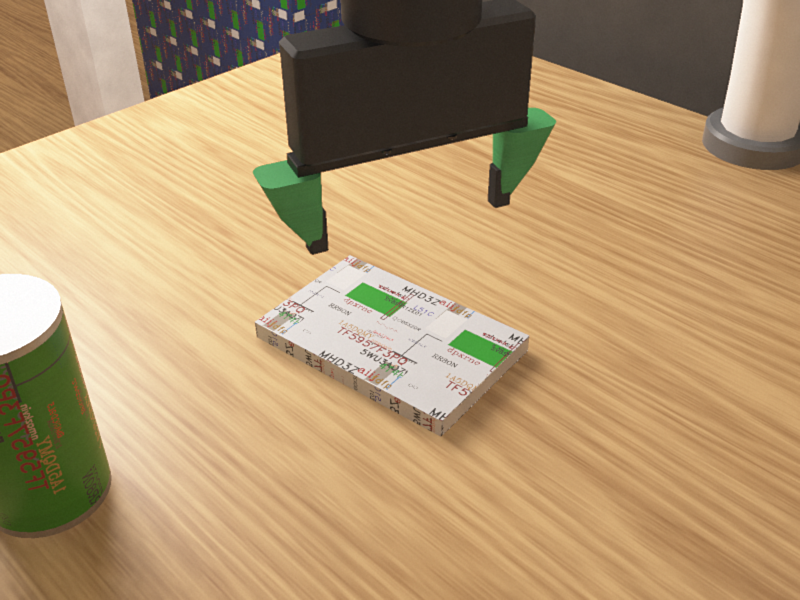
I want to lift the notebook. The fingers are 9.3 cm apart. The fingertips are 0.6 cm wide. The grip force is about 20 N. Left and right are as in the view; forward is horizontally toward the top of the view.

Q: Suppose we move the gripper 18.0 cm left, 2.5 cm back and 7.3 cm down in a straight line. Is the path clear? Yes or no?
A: No
